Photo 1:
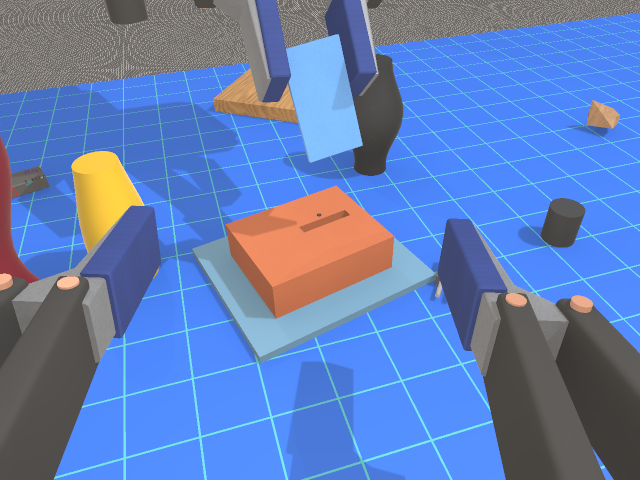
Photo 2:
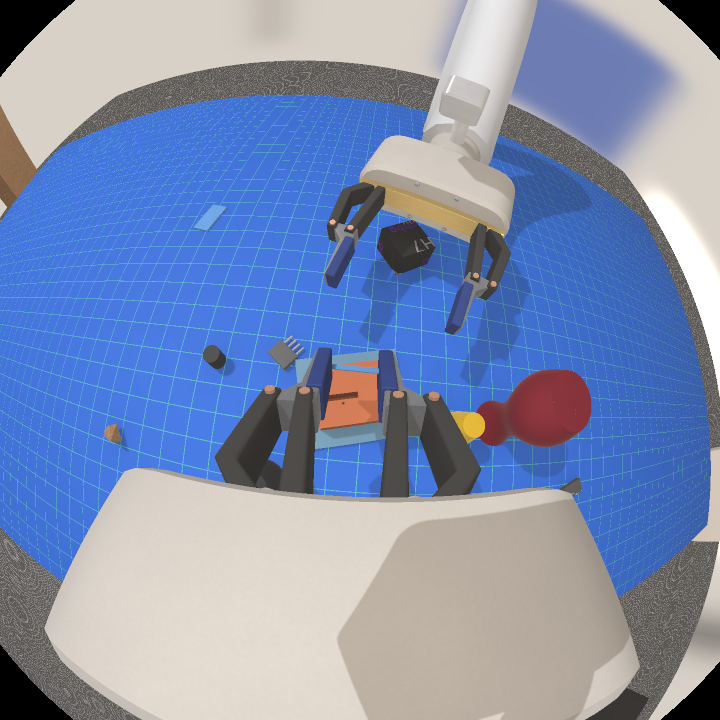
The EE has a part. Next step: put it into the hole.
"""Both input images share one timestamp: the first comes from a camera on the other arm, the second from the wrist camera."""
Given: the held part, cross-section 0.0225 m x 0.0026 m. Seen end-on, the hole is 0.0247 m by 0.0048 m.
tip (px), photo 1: x=335, y=153
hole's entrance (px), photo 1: x=324, y=220
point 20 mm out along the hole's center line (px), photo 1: x=324, y=184
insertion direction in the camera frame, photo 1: [0.02, 0.78, 0.62]
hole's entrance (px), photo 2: x=342, y=396
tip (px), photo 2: x=344, y=368
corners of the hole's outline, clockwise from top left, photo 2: x=325, y=395, x=357, y=391, x=358, y=397, x=326, y=401
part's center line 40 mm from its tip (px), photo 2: x=357, y=368
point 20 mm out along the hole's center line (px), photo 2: x=343, y=390
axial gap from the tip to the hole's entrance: 40.0 mm
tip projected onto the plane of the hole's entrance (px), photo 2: x=340, y=383
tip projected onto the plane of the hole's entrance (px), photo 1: x=336, y=232
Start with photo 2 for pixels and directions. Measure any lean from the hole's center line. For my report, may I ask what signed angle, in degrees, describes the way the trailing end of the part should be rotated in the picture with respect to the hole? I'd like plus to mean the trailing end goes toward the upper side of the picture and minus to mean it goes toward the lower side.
+17°
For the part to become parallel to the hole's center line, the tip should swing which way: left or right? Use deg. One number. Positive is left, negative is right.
-7
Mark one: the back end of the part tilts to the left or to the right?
right
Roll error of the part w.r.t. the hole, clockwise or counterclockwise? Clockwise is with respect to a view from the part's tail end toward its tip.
clockwise
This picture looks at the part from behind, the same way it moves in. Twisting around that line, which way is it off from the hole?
Clockwise.
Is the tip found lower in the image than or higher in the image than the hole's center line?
higher
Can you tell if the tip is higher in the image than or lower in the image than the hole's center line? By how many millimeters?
higher, 10.0 mm
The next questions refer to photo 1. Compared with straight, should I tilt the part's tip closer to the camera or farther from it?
Farther from the camera.
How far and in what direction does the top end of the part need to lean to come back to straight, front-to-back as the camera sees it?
13° toward the camera
